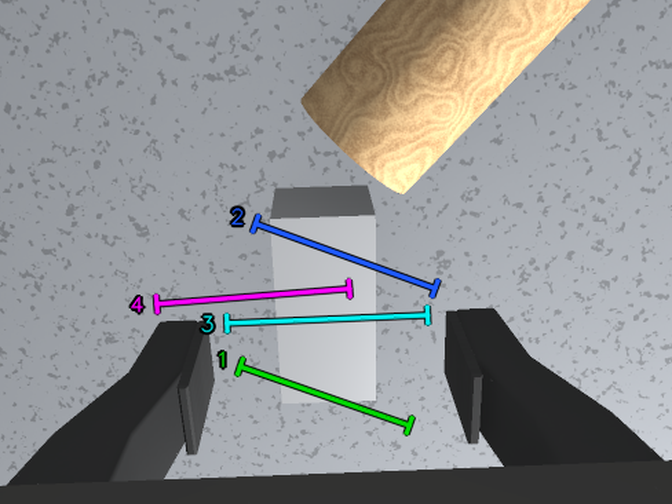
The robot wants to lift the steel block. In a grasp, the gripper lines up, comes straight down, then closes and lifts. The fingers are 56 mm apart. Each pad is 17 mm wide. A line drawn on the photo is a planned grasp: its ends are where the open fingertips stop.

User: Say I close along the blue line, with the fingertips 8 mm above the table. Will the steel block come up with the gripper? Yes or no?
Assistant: Yes
